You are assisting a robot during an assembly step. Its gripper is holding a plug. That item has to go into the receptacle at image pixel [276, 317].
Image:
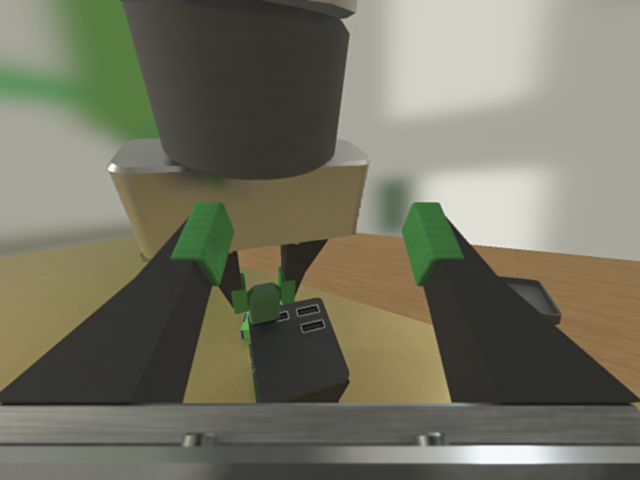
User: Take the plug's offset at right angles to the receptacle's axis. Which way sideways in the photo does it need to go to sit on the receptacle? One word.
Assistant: right
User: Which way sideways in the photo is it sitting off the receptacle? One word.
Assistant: left
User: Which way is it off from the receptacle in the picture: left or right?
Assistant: Left
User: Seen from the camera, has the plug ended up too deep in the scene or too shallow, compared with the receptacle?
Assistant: Too shallow
